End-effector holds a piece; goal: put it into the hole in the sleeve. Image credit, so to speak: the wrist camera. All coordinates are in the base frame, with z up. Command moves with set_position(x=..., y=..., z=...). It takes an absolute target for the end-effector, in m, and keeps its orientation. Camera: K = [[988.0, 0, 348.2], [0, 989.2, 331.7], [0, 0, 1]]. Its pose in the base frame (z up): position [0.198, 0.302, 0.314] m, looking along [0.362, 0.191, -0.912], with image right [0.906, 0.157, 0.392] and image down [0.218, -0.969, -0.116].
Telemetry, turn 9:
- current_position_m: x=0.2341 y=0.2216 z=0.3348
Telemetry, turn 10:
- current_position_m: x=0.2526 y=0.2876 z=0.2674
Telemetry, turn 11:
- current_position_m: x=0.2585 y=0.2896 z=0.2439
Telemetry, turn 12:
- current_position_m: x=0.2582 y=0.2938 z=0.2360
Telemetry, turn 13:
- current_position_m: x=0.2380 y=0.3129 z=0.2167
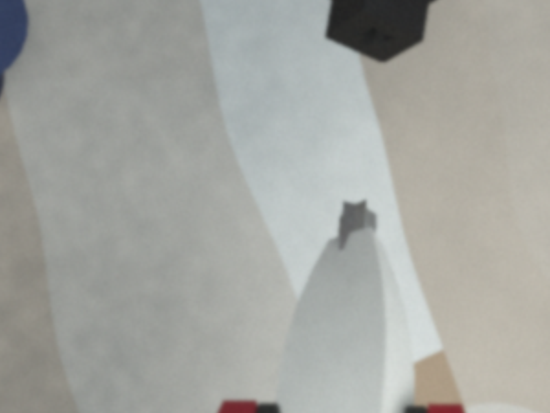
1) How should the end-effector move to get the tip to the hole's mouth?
set_position(x=0.2360, y=0.3354, z=0.2177)
